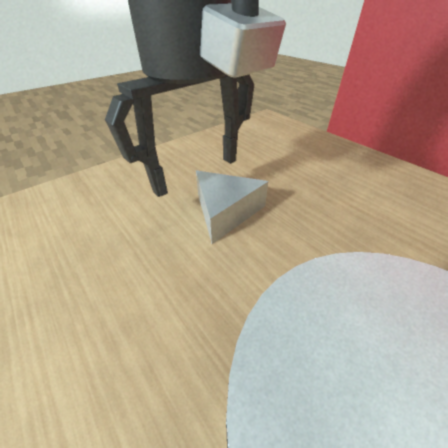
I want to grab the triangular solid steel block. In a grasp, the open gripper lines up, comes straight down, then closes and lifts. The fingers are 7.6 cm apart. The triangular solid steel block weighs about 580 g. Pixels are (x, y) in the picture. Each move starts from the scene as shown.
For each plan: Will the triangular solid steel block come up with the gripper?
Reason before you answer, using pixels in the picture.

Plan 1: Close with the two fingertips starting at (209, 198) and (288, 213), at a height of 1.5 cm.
Way in: a finger hits the triangular solid steel block at (210, 181).
Answer: No.

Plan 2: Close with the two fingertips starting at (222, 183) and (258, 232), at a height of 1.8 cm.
Way in: a finger hits the triangular solid steel block at (217, 174).
Answer: No.
